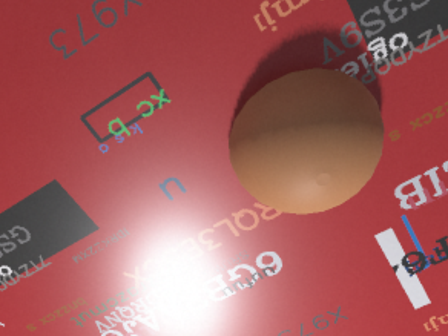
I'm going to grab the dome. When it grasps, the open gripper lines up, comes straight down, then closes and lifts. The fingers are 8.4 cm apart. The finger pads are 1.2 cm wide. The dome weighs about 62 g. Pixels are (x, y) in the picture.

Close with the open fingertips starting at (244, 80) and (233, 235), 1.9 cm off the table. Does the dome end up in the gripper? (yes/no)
no
